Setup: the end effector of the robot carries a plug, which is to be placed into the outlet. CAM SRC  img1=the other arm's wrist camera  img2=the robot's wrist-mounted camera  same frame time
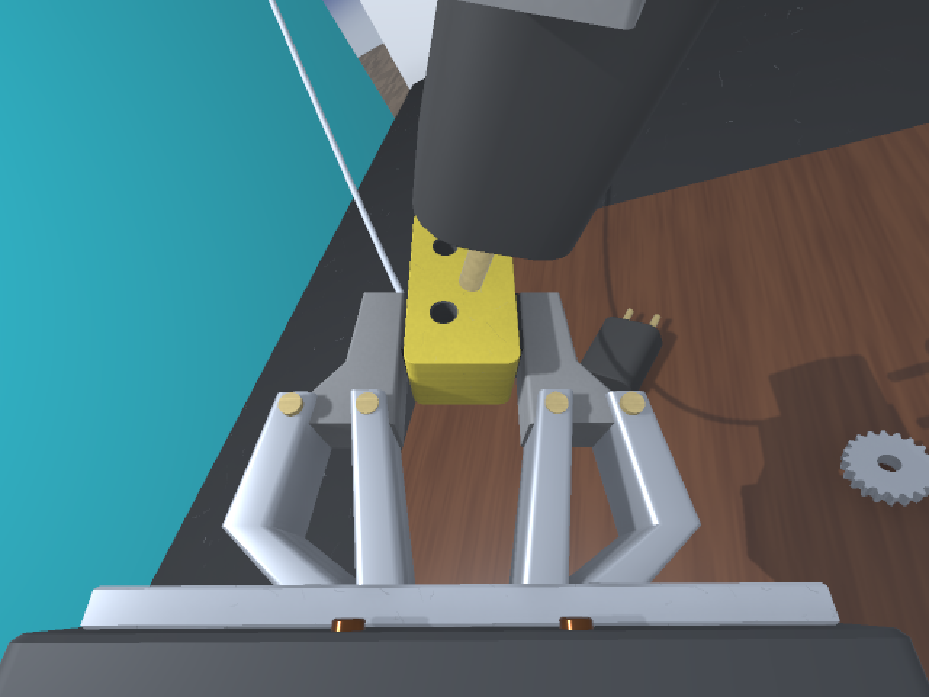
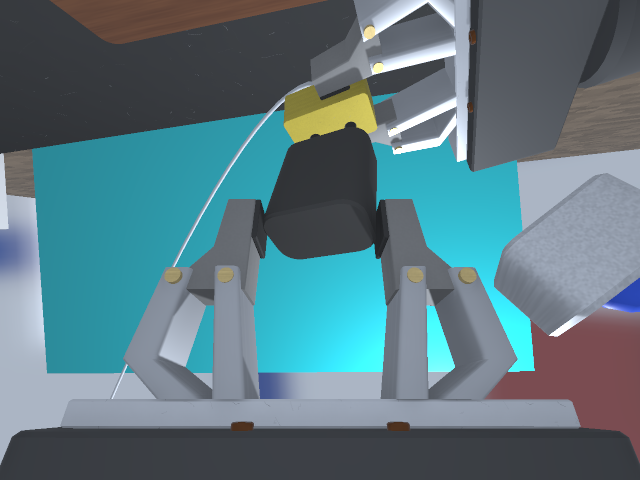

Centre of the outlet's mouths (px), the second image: [332, 132]
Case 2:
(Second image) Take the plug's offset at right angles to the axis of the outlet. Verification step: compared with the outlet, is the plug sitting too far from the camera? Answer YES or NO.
NO
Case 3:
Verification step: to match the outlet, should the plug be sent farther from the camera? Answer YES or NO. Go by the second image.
YES
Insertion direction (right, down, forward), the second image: [-0.02, -0.87, 0.49]
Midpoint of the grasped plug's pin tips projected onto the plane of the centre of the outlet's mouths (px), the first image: [467, 286]
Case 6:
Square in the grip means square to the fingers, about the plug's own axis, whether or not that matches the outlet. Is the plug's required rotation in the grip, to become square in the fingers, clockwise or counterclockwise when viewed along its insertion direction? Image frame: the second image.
Clockwise
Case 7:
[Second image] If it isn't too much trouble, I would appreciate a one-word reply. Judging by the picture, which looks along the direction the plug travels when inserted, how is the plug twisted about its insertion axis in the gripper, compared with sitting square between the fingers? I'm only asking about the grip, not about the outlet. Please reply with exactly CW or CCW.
CCW
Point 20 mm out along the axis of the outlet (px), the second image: [334, 161]
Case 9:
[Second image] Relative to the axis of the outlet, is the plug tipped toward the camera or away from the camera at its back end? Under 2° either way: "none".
Toward
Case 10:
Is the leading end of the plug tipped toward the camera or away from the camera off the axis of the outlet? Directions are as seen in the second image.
Away
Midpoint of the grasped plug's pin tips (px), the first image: [468, 249]
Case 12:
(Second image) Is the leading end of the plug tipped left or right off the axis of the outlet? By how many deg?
Right, 8°
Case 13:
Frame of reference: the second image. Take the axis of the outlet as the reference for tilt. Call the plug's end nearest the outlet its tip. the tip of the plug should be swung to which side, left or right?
left
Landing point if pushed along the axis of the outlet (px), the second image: [333, 123]
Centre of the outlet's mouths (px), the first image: [444, 277]
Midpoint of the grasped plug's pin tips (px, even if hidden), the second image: [335, 140]
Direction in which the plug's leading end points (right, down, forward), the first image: [-0.24, 0.56, 0.80]
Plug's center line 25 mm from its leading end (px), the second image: [329, 172]
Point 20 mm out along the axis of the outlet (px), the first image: [440, 206]
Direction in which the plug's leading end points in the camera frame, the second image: [0.13, -0.76, 0.64]
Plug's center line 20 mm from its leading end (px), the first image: [498, 157]
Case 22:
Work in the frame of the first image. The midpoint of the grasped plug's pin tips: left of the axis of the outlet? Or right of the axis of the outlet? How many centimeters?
Right, 0.51 cm
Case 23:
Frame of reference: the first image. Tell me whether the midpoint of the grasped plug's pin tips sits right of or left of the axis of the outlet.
Right
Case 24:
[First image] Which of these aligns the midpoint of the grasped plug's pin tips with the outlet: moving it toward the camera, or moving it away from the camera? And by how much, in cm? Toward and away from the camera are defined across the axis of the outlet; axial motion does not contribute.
Away, 0.26 cm
